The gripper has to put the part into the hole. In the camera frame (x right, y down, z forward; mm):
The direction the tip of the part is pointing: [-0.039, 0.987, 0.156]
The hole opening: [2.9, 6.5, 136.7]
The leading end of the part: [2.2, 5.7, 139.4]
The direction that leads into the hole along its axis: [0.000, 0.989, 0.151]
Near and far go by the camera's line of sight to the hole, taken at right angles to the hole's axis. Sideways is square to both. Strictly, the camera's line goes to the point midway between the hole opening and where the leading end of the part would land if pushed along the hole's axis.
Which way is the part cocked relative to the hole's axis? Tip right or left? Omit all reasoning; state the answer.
Left
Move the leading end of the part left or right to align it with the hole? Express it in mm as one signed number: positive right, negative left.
+0.7
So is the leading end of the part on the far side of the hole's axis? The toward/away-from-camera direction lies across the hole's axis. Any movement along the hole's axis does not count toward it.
Yes
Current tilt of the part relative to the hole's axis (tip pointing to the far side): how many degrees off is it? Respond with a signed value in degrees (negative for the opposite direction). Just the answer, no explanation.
0
